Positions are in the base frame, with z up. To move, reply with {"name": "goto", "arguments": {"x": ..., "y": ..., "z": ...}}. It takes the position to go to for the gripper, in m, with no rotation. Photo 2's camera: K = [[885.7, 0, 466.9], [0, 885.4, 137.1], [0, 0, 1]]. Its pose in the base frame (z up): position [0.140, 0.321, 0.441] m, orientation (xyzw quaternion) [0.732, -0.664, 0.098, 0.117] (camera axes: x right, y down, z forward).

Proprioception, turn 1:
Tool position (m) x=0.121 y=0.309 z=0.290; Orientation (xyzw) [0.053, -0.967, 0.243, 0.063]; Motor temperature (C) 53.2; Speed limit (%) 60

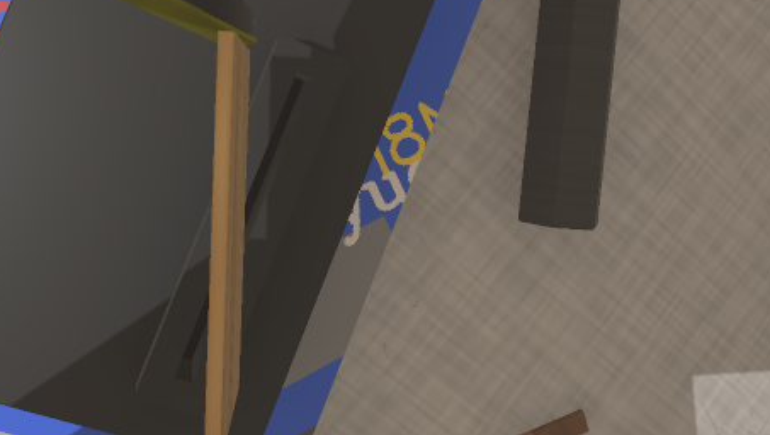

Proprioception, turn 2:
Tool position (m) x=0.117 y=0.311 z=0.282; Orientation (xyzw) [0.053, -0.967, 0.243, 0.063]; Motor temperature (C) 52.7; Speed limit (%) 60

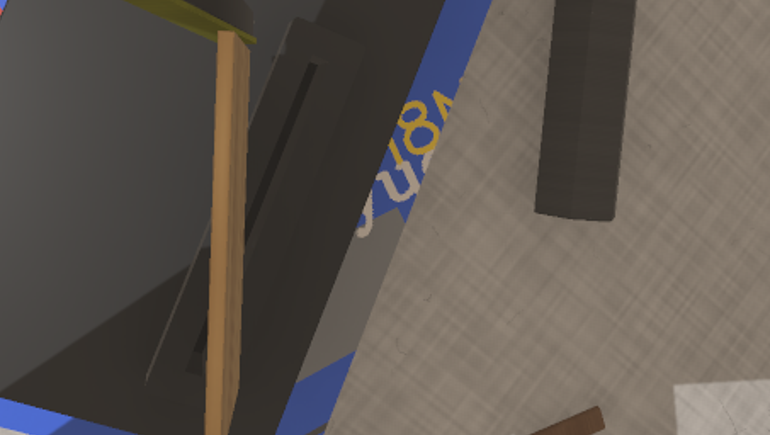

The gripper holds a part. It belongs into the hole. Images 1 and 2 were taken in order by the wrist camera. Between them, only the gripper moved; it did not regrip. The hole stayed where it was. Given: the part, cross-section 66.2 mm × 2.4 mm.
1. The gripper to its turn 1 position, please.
{"name": "goto", "arguments": {"x": 0.121, "y": 0.309, "z": 0.290}}
